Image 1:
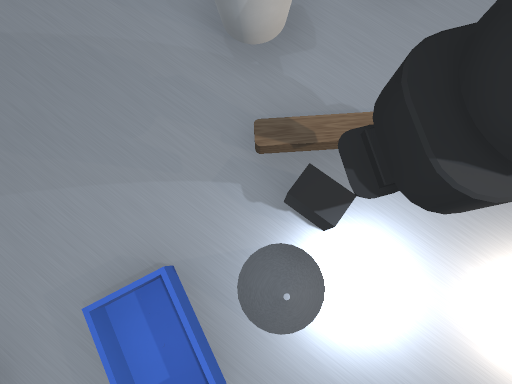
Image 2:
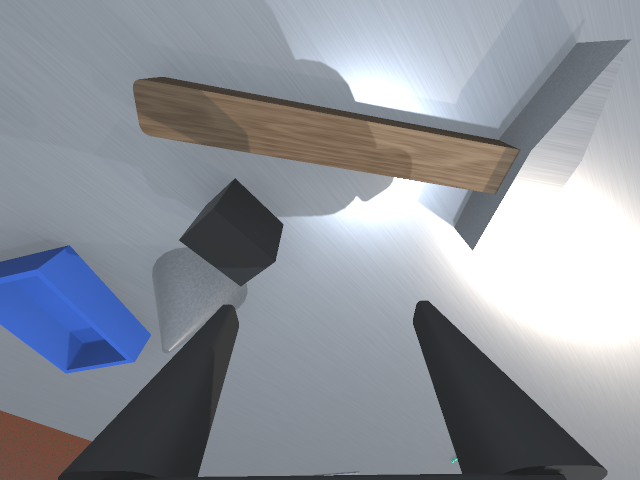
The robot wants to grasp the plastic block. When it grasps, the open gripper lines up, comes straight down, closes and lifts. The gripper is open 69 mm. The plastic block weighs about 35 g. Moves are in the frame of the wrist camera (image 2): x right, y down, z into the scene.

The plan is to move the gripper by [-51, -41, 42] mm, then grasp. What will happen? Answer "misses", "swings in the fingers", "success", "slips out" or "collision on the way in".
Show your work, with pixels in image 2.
Open fingertips: [165, 218] and [292, 215]
Their height above the table: 18 mm
Way in: clear.
The fingers overlap it by 20 mm from their tips.
Width at the pads: 38 mm
Once gripped, the pads press on it about 10° from head-on.
Weight: about 35 g
Center of mass: [237, 231], 9 mm horizontally from the middle of where it's gripped
The pads can hold that.
Answer: success

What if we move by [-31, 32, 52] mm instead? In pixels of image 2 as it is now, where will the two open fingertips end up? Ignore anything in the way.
[210, 344] and [328, 342]

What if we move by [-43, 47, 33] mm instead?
[173, 390] and [308, 388]

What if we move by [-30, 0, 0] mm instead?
[160, 315] and [336, 311]

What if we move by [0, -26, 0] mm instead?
[236, 247] and [414, 243]

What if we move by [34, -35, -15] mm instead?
[324, 222] and [533, 217]

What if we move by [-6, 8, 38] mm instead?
[247, 310] and [379, 307]
